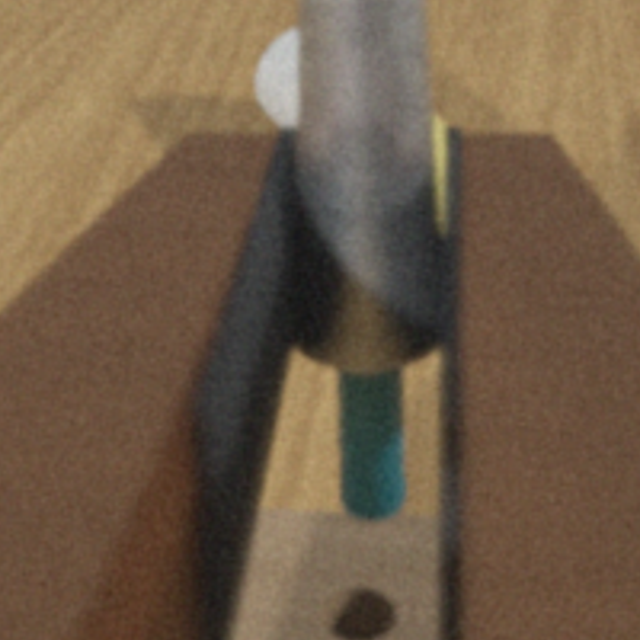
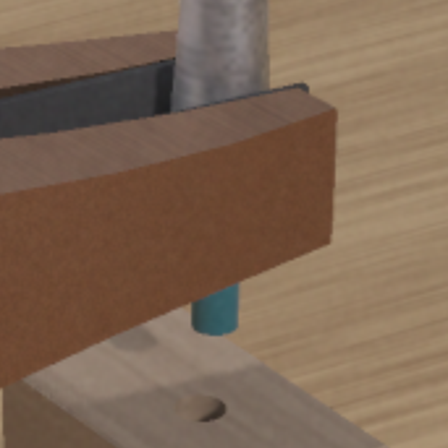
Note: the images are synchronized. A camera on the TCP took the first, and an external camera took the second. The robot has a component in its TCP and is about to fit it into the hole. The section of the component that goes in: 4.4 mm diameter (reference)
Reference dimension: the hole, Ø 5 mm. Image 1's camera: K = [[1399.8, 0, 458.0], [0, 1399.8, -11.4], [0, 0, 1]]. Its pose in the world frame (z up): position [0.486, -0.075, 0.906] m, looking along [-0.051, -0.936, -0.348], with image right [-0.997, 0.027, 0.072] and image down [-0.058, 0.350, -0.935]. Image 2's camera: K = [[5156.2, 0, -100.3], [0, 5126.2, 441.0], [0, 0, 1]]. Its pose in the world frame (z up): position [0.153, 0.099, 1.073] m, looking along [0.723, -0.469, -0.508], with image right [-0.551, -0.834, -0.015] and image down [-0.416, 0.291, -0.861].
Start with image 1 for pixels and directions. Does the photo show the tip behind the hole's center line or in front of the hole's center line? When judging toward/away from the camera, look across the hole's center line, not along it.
behind

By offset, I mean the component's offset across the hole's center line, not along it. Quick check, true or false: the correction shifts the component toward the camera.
True

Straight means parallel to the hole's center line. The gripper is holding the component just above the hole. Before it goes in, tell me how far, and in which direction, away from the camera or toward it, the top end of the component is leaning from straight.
4 degrees, away from the camera

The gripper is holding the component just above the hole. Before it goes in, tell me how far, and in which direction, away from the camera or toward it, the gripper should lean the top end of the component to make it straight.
4 degrees, toward the camera
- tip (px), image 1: (372, 501)
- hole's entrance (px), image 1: (359, 614)
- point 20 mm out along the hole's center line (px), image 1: (374, 368)
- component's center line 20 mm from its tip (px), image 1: (367, 229)
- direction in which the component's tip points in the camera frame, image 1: [0.00, 0.96, 0.29]
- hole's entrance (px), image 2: (200, 408)
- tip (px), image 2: (214, 326)
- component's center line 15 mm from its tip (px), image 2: (218, 176)
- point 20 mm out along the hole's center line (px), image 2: (203, 219)
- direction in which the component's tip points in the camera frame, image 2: [0.00, 0.91, 0.42]
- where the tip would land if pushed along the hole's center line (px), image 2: (213, 406)
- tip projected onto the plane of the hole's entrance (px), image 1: (366, 601)
